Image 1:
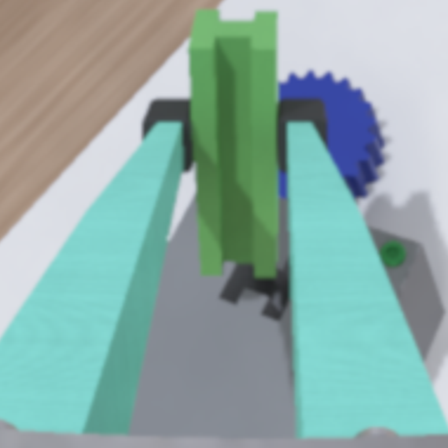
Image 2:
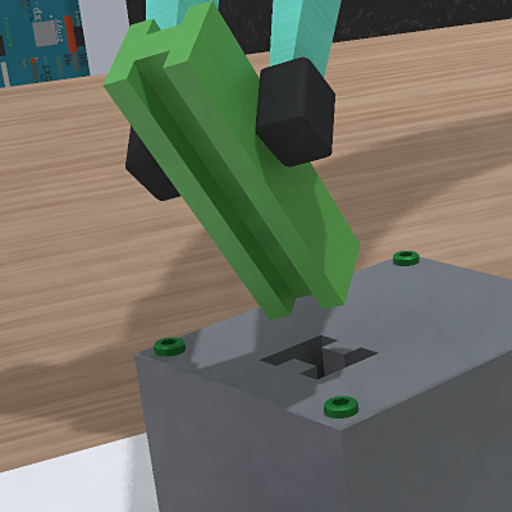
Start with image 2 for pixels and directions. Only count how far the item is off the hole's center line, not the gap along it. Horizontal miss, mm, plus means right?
0.7 mm
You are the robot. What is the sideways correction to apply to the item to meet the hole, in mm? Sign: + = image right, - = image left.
-0.7 mm
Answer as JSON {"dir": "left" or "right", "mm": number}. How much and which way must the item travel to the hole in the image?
{"dir": "left", "mm": 0.7}
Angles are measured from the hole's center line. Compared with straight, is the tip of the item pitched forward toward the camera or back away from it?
The tip is pitched back away from the camera.
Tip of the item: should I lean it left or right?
Left.
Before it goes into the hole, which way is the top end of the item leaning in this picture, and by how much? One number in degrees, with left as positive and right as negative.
23°
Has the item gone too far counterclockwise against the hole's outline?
Yes
